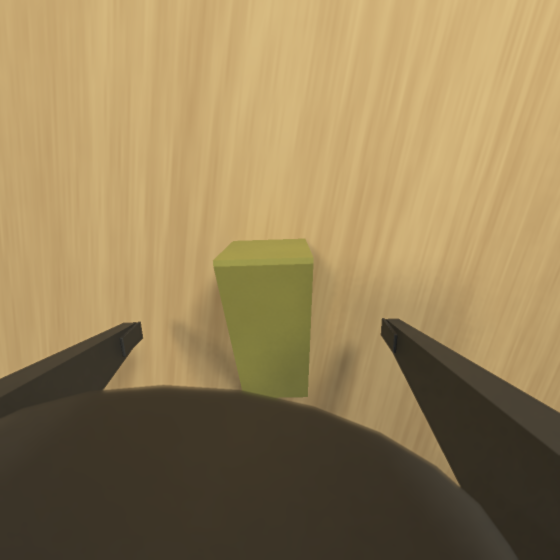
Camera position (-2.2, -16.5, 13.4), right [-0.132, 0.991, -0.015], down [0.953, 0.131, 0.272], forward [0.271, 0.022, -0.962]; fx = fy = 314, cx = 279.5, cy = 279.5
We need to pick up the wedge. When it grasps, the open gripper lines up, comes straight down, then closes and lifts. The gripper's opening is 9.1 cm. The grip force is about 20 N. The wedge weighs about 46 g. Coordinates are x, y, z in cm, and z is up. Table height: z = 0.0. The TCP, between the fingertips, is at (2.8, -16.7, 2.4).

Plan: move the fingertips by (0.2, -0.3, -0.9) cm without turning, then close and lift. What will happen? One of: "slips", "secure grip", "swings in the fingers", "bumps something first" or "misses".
secure grip
